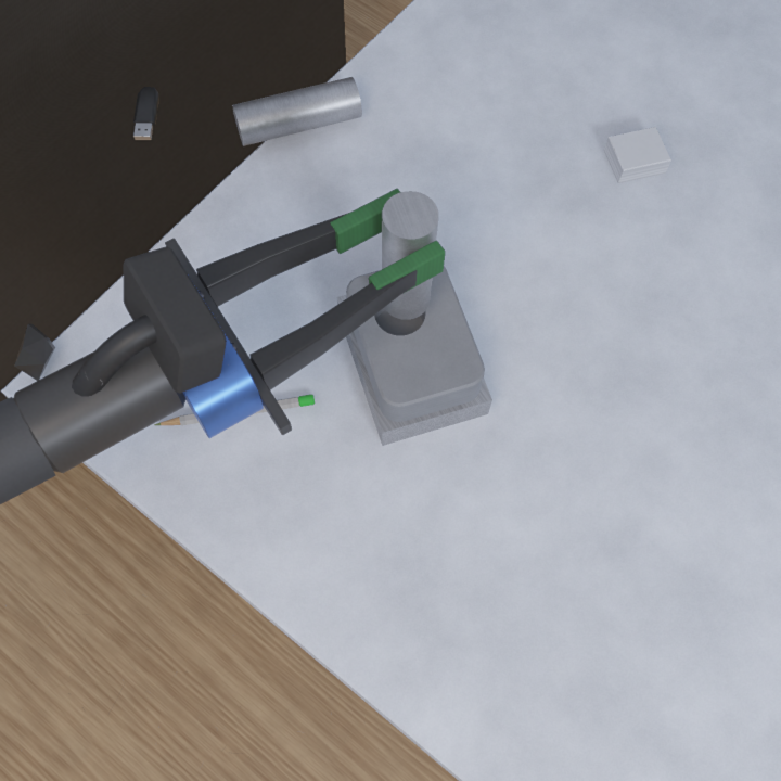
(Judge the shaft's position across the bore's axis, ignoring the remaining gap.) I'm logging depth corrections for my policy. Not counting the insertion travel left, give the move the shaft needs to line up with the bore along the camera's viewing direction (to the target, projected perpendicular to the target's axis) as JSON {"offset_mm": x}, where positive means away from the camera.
{"offset_mm": -3.4}
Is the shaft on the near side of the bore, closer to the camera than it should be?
No
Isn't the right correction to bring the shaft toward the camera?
Yes
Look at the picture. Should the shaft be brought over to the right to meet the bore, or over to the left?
left
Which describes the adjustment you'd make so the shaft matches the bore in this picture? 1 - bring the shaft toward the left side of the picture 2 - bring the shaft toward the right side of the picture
1
